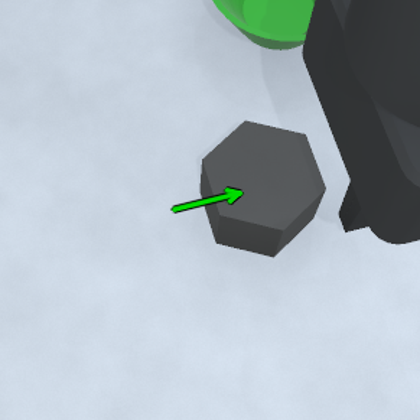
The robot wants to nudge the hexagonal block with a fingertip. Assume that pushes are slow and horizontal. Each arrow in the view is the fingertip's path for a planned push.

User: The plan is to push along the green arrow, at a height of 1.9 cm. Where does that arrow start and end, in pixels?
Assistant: From (174, 209) to (239, 193)

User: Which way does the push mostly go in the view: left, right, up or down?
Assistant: right

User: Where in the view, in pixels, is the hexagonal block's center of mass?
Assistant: (259, 190)

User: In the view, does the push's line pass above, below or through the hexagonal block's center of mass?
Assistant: Through it

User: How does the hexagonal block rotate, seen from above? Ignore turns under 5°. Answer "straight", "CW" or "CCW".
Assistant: straight
